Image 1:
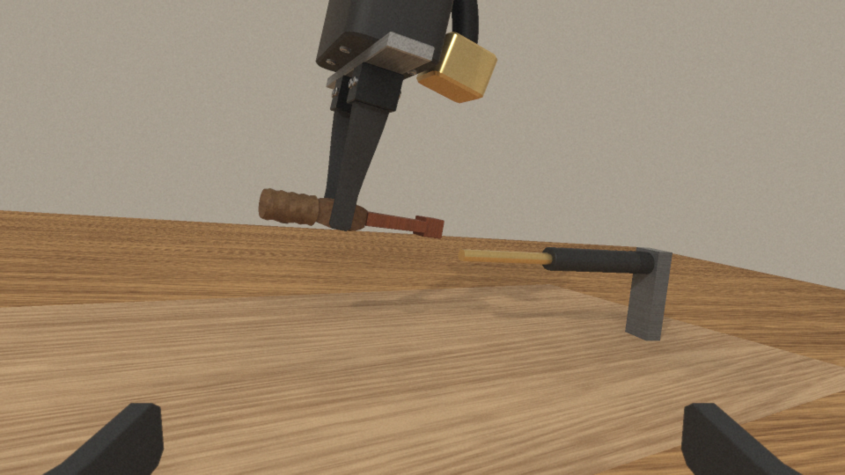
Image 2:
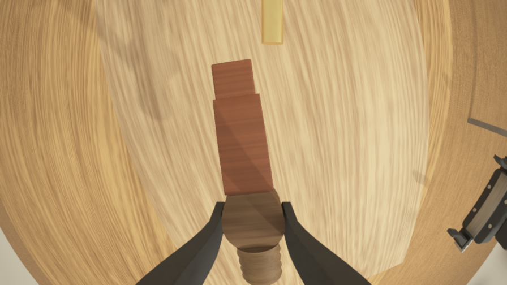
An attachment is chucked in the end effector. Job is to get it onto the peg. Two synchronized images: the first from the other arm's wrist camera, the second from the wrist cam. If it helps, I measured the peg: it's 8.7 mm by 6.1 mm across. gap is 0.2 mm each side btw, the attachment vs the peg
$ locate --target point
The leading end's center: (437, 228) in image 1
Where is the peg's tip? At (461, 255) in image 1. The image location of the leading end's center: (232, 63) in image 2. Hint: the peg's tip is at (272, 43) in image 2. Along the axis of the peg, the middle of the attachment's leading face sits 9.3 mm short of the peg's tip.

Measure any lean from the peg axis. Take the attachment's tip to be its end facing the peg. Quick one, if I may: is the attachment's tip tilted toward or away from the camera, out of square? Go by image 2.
Away
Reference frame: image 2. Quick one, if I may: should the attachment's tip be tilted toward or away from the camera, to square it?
Toward
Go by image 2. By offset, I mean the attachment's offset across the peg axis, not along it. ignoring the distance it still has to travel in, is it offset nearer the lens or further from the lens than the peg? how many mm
nearer the lens, 12.2 mm
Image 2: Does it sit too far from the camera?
No.
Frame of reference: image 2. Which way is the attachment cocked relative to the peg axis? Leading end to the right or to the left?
left
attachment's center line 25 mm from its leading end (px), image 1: (396, 222)
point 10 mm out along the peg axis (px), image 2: (272, 67)
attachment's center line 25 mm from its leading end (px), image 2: (241, 135)
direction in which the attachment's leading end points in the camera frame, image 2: [-0.12, -0.97, -0.22]
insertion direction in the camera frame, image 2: [0.00, -0.95, -0.30]
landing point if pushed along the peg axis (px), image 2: (232, 37)
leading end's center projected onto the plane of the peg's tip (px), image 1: (452, 229)
